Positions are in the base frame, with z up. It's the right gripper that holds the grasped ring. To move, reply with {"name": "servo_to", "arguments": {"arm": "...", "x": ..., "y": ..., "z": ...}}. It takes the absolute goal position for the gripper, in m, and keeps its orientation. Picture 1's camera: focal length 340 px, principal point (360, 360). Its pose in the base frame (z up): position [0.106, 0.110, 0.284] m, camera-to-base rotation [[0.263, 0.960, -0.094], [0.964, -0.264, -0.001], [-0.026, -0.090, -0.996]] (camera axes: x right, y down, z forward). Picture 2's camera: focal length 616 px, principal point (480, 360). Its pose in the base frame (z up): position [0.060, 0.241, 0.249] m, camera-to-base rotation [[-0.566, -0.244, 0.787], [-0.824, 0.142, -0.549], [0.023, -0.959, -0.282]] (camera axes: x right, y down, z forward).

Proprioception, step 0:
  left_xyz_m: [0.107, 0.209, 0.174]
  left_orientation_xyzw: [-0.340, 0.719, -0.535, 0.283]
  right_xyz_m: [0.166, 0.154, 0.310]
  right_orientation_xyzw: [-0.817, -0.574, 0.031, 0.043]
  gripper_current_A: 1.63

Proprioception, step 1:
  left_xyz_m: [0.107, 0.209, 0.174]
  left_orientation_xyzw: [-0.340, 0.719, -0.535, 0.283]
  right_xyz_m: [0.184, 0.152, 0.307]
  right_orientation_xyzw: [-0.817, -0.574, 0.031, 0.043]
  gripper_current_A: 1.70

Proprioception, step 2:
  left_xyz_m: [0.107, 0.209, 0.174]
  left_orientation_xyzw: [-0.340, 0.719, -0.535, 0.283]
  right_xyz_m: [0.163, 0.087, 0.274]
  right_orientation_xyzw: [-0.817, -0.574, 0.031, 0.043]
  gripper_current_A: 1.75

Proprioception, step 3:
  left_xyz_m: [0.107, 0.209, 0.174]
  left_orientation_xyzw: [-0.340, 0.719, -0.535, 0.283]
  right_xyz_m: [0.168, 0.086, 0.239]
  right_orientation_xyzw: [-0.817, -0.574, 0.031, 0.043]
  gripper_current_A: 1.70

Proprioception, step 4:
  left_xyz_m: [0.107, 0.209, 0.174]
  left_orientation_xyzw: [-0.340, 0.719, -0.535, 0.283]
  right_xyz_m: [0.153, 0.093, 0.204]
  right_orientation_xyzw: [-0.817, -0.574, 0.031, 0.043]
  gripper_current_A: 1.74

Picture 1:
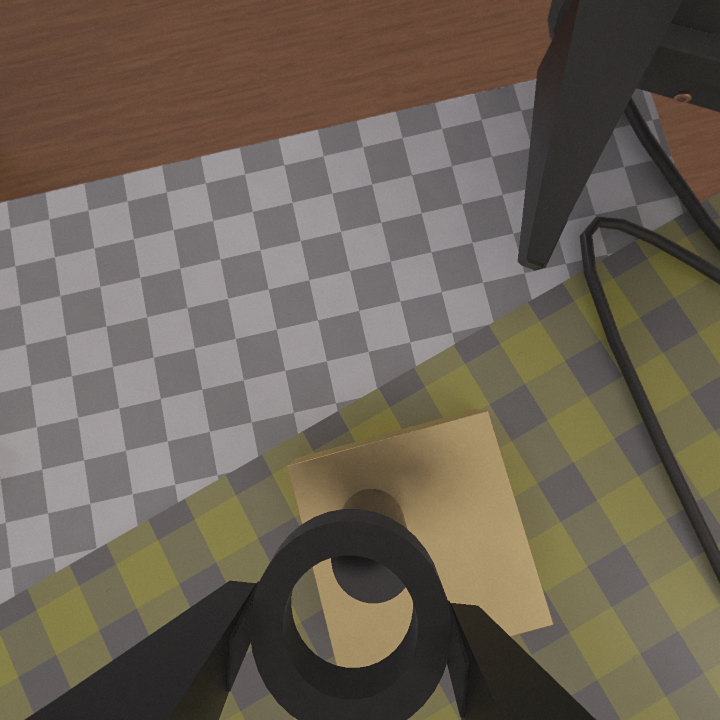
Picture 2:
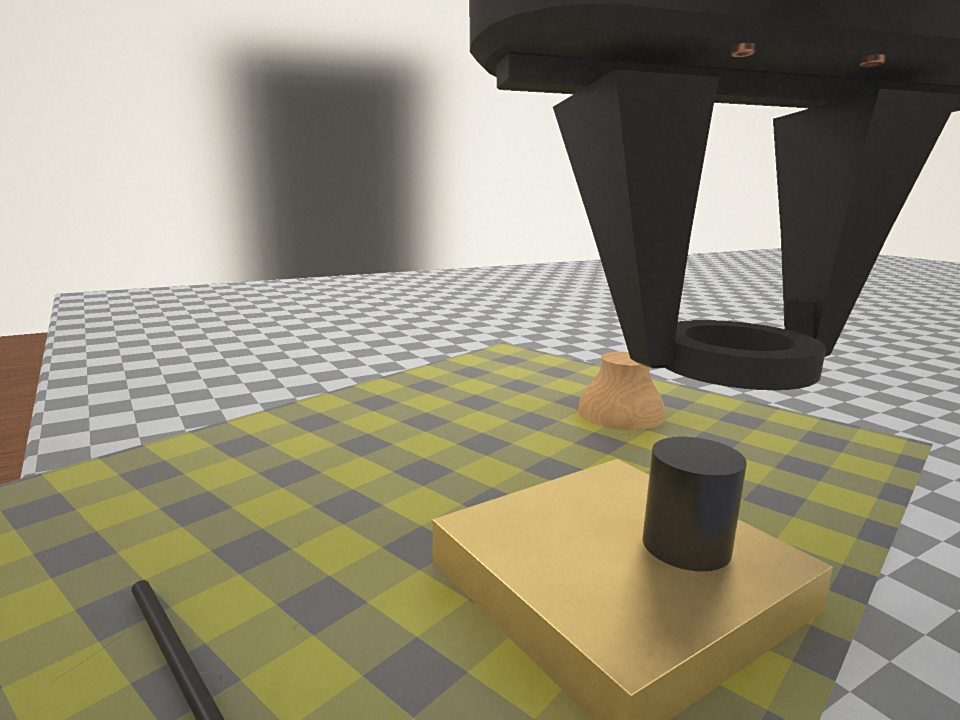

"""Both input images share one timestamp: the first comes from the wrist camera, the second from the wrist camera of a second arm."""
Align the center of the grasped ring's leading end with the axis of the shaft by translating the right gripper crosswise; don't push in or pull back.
{"name": "servo_to", "arguments": {"arm": "right", "x": 0.158, "y": 0.097, "z": 0.204}}
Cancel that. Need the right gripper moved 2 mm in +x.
{"name": "servo_to", "arguments": {"arm": "right", "x": 0.155, "y": 0.093, "z": 0.204}}
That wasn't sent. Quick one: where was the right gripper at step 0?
[0.166, 0.154, 0.310]
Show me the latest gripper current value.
1.74 A
